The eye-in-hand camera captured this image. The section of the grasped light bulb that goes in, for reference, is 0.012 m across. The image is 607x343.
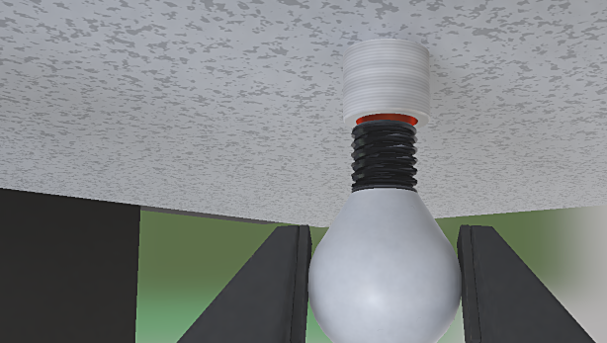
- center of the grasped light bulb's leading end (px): [384, 129]
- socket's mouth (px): [386, 121]
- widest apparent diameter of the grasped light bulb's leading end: 64 px
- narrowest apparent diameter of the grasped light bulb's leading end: 20 px
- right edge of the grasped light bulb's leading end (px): [416, 129]
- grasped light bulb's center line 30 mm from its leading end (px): [384, 299]
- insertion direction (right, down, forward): [-0.01, -0.99, 0.12]
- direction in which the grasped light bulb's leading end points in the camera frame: [0.00, -0.99, 0.17]
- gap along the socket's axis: 7.6 mm
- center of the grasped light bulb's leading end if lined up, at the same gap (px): [387, 156]
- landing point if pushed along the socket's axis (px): [384, 88]

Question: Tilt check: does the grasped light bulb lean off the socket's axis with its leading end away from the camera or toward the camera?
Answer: away

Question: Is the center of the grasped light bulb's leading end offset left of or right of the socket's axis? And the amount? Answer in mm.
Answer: left, 0.5 mm

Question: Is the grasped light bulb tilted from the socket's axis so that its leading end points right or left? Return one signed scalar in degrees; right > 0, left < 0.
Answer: 0

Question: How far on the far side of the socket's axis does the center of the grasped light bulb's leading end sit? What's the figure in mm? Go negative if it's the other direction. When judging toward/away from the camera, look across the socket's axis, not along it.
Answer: -22.8
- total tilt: 3 degrees
